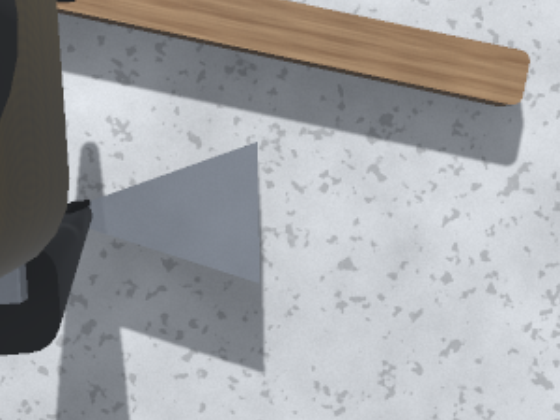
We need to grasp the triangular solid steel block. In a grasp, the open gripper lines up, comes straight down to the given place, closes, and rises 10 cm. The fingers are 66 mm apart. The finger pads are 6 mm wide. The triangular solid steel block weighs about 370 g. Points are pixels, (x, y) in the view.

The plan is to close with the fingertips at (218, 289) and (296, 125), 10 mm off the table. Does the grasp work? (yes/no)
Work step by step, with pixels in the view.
Way in: clear.
The fingers overlap it by 17 mm from their tips.
They meet a corner or a slope.
That's too steep for friction to hold.
Answer: no
